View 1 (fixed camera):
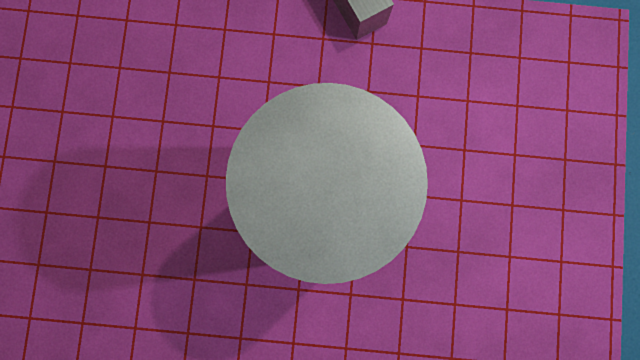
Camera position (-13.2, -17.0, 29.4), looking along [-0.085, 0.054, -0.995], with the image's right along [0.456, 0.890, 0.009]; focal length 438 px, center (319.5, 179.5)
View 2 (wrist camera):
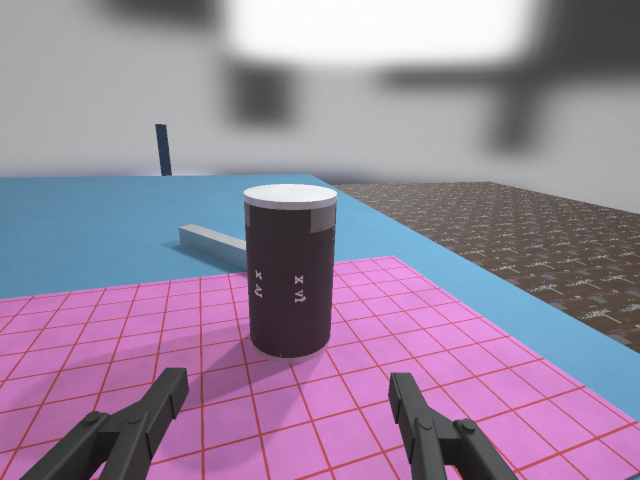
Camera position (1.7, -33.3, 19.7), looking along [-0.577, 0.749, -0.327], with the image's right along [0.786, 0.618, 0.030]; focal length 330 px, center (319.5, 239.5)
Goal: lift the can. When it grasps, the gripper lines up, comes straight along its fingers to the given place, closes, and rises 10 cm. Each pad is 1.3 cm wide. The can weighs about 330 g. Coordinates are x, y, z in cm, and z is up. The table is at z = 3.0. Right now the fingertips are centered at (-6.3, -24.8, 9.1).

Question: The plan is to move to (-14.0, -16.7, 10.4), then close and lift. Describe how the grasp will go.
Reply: It's held firmly, and lifts cleanly.

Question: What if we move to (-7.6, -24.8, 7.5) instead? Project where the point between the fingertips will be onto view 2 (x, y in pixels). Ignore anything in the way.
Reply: (268, 396)

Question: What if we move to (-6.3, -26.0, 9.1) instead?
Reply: (268, 398)

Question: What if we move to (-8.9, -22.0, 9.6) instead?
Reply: (288, 323)

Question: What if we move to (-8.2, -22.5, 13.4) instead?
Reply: (292, 265)

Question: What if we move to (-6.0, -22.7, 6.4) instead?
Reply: (321, 404)

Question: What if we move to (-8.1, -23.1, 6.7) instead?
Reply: (286, 384)

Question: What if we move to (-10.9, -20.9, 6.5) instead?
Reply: (278, 346)
